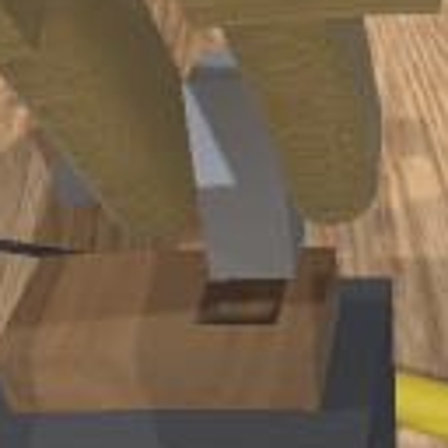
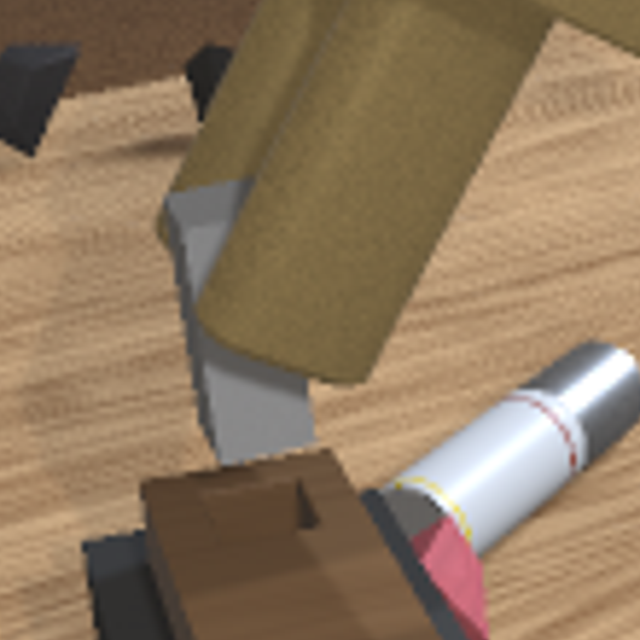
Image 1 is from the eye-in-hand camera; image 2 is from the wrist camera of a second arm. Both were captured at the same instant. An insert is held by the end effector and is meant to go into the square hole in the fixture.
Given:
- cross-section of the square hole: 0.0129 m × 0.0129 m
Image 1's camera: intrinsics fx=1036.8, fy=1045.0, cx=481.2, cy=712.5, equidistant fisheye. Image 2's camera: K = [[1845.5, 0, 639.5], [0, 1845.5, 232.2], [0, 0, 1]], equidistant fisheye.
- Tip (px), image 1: (259, 256)
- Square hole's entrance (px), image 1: (243, 297)
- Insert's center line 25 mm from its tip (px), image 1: (242, 108)
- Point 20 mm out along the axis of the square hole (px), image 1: (227, 192)
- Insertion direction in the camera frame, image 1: [-0.04, 0.49, 0.87]
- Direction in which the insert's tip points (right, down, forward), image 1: [-0.04, 0.54, 0.84]
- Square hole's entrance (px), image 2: (260, 509)
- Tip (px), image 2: (256, 433)
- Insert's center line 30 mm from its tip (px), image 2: (224, 217)
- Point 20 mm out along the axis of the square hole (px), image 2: (247, 369)
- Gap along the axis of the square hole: 9 mm
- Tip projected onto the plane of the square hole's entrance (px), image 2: (262, 494)
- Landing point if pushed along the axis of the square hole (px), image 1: (265, 301)

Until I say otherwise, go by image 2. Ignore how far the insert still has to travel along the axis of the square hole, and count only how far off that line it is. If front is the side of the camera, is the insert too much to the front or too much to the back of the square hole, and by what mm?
Too much to the back, 4 mm.

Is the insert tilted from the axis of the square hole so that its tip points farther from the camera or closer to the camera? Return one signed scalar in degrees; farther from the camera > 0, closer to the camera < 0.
1

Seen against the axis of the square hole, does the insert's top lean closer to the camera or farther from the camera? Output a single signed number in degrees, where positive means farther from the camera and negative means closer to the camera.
-1

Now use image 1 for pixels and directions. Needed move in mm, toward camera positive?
-2 mm

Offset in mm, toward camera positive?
2 mm
